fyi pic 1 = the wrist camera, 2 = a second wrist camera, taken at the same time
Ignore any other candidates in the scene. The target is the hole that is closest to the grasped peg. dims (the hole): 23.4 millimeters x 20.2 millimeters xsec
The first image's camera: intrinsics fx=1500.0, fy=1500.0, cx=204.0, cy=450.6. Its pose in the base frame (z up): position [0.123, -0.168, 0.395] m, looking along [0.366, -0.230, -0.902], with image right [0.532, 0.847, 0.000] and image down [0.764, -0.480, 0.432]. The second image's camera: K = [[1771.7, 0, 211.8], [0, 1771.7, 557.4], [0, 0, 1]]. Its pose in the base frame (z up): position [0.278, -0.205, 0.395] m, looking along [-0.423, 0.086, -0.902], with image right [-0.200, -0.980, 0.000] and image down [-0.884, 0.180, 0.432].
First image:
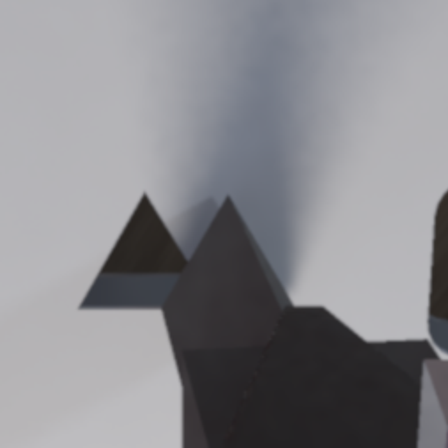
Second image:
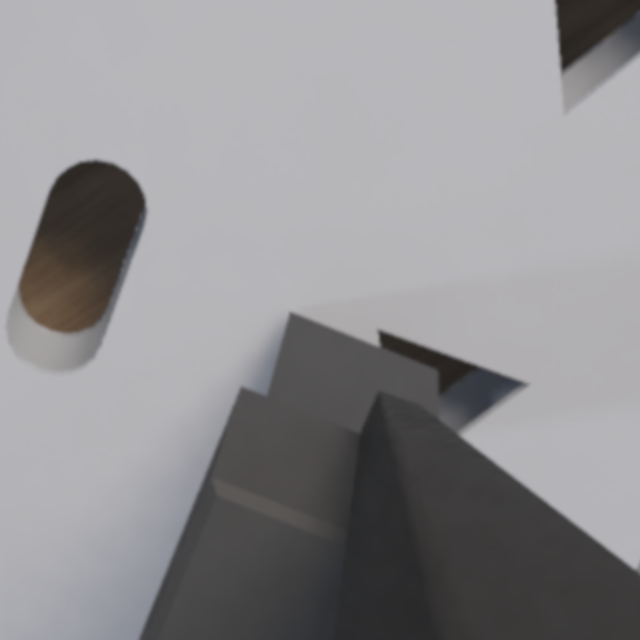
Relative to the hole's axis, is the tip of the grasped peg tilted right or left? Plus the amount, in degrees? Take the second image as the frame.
5 deg right
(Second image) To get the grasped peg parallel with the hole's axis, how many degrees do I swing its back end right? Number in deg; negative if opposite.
5
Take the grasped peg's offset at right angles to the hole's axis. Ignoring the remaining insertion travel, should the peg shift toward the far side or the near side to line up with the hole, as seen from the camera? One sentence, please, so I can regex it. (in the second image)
It should shift toward the far side.
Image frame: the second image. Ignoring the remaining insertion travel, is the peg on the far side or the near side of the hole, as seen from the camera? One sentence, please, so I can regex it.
It is on the near side.
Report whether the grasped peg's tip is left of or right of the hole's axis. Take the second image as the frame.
left
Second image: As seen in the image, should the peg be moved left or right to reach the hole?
Right
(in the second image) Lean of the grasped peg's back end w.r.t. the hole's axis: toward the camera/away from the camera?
toward
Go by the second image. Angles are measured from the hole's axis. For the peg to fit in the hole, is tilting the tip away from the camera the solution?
No
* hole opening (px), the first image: (146, 271)
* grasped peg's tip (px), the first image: (227, 269)
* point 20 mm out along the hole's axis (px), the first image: (141, 313)
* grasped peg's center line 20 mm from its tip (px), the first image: (245, 314)
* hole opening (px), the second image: (435, 399)
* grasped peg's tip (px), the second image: (346, 381)
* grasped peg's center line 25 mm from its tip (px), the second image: (338, 437)
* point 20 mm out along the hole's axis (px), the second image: (452, 453)
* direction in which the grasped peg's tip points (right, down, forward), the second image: [0.11, -0.37, 0.92]
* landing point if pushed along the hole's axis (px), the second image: (344, 375)
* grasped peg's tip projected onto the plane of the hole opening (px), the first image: (227, 264)
